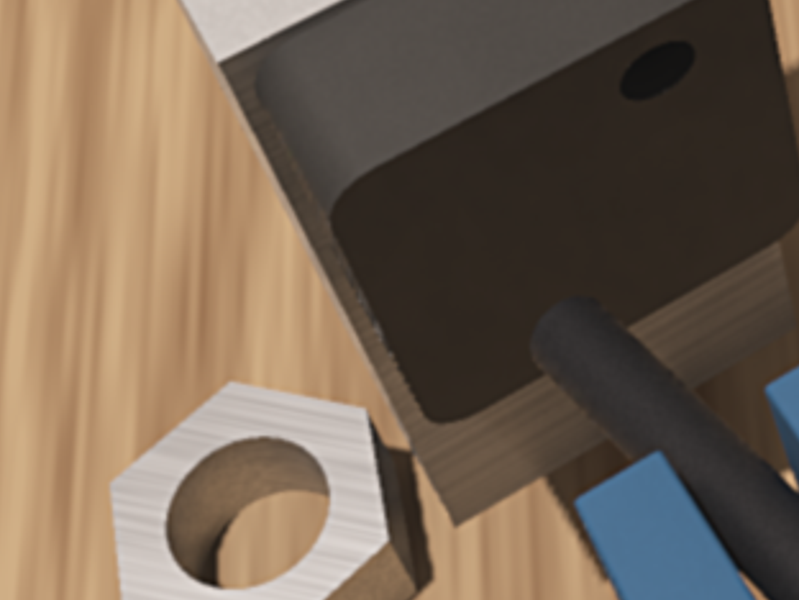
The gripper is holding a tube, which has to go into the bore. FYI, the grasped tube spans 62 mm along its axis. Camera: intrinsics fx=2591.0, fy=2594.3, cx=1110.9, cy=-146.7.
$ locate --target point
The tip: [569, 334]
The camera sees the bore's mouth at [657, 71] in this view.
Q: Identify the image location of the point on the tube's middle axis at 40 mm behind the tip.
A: [757, 520]
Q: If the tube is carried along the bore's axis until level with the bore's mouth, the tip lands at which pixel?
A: [472, 174]
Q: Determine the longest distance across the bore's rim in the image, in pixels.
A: 86 px
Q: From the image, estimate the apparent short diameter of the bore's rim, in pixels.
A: 45 px
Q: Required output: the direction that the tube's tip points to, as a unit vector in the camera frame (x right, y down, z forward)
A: [-0.63, -0.34, 0.70]
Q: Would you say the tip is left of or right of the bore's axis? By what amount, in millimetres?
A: Left, 25 mm
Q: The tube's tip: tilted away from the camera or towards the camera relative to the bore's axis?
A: Away
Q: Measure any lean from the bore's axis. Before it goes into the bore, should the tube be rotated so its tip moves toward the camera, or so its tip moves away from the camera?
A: It should be rotated so its tip moves toward the camera.
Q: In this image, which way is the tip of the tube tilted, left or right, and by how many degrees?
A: Left, 10.0 degrees
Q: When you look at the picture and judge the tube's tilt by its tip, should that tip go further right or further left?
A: The tip should go further right.
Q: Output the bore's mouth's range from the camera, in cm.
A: 31.9 cm
